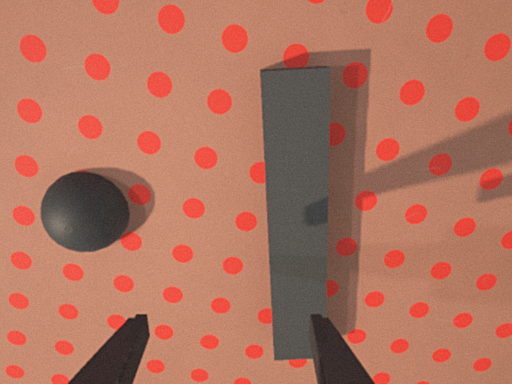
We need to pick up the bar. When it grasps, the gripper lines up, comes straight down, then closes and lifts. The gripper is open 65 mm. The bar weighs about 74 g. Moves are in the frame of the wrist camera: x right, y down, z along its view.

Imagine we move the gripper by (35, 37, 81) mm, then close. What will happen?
It's held firmly, and lifts cleanly.

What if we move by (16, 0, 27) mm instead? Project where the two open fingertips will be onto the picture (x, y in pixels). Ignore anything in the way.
(197, 304) and (333, 304)

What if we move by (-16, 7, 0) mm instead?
(108, 342) and (268, 343)

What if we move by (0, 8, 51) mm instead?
(176, 305) and (295, 306)

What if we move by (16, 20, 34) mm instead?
(200, 340) and (331, 340)

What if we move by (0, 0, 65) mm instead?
(181, 284) and (293, 285)

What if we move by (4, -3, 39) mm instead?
(178, 291) and (306, 291)

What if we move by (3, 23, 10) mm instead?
(162, 368) and (312, 368)

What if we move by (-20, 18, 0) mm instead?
(100, 369) and (260, 369)
